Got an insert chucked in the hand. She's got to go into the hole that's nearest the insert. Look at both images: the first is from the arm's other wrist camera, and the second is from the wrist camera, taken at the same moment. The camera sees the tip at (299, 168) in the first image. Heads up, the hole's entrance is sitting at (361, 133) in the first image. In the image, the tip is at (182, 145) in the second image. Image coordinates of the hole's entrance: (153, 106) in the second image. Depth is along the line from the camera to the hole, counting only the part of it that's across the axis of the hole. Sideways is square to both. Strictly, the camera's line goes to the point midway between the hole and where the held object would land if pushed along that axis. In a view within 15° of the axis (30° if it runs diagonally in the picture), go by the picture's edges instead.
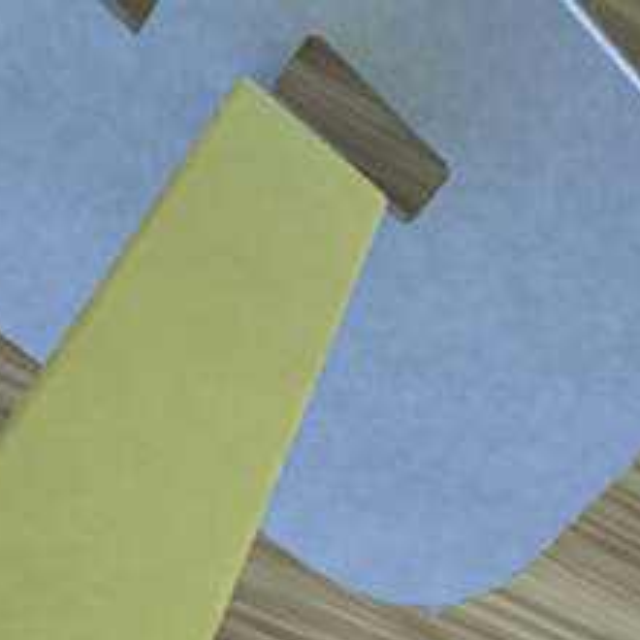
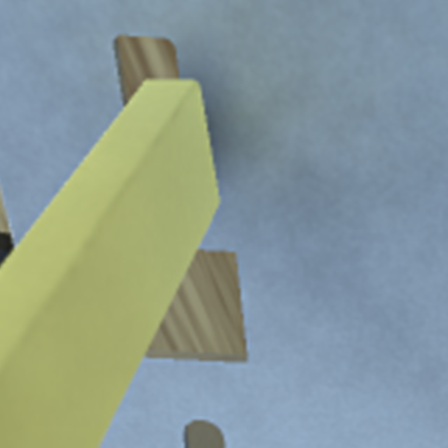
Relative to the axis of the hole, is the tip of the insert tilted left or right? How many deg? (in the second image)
Right, 1°

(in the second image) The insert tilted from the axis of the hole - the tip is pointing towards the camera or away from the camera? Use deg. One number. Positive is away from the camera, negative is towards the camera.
0

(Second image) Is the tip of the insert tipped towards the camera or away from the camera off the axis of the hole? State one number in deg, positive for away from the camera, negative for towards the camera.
0

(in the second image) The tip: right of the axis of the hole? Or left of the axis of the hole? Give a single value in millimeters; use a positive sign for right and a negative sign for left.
4

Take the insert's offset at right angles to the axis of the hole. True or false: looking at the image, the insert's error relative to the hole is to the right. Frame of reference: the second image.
True

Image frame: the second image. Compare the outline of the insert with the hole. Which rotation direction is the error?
Counterclockwise

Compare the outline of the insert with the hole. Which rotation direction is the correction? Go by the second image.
Clockwise

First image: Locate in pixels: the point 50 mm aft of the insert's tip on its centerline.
(99, 548)

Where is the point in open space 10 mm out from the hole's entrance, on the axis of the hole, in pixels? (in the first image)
(334, 184)

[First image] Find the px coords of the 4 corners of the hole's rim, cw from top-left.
(312, 28), (454, 171), (406, 229), (266, 94)

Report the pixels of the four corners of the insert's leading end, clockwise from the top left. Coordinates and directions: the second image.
(141, 79), (198, 79), (221, 207), (168, 207)

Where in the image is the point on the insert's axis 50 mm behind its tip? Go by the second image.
(18, 412)

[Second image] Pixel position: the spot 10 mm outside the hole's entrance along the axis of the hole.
(129, 143)

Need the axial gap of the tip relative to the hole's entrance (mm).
4 mm

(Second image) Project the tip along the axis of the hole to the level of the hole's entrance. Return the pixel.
(191, 130)

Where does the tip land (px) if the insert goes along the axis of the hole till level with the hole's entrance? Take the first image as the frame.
(311, 146)

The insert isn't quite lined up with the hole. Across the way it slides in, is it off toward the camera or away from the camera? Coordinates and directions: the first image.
away
